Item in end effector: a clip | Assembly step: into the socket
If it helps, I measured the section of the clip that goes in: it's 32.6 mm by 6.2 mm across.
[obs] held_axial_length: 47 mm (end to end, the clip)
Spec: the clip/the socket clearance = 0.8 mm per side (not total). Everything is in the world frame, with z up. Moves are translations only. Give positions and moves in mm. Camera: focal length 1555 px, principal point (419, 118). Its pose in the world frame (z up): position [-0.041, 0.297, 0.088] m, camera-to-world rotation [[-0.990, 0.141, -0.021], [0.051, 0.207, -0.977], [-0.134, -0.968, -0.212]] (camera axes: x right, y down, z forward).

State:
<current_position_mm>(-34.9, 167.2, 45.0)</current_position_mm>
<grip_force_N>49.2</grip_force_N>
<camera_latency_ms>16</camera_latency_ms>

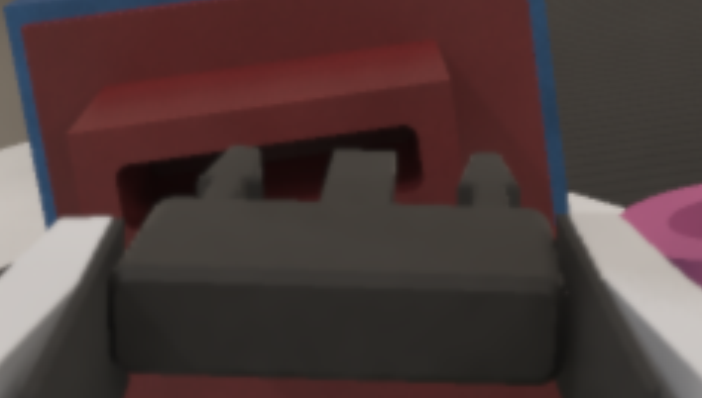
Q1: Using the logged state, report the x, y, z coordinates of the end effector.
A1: (-34.9, 167.2, 45.0)
